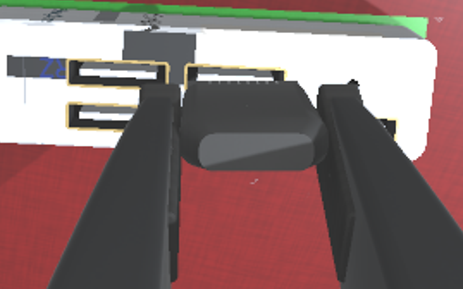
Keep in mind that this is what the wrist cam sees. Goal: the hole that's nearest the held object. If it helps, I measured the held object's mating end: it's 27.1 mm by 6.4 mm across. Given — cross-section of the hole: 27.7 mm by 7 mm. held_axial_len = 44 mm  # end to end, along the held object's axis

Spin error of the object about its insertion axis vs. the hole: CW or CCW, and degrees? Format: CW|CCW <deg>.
CCW 3

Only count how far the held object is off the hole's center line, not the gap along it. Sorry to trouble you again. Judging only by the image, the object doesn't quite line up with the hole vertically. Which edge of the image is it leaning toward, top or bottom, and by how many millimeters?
Top, 4 mm

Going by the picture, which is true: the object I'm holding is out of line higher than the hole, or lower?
higher

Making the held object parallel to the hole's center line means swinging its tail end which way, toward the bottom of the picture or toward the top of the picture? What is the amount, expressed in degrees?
1 degree down

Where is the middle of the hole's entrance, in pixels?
[235, 80]

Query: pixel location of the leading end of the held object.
[242, 92]

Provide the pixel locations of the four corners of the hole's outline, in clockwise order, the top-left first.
[187, 65], [284, 70], [282, 94], [186, 89]

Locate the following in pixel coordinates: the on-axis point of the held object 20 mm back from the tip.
[247, 115]

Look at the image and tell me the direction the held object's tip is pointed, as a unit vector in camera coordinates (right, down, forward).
[0.00, -0.21, 0.98]

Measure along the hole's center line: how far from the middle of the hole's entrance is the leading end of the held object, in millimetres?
28 mm

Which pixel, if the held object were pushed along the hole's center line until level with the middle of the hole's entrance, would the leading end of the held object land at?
[236, 66]
